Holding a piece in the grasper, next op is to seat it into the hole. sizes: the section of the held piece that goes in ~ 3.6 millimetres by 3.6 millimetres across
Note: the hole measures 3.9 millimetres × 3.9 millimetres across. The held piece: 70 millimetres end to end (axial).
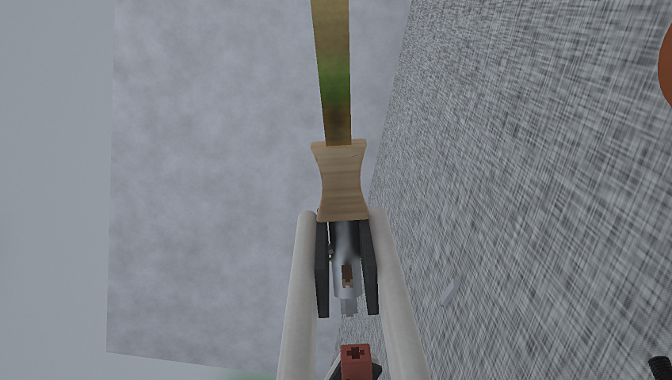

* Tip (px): (349, 312)
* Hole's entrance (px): (355, 352)
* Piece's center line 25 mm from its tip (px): (342, 207)
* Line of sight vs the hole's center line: 51 degrees
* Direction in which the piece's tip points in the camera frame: [0.06, 0.93, 0.36]
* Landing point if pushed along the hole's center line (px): (351, 344)
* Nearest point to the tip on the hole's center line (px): (353, 320)
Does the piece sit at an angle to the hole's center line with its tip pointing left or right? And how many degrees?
0 degrees
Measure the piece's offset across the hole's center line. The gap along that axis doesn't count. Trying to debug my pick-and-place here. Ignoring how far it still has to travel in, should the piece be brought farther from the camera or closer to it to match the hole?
Closer
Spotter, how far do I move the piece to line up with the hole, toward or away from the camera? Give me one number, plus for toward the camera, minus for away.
+3.0 mm
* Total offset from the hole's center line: 3.1 mm
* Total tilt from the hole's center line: 0 degrees
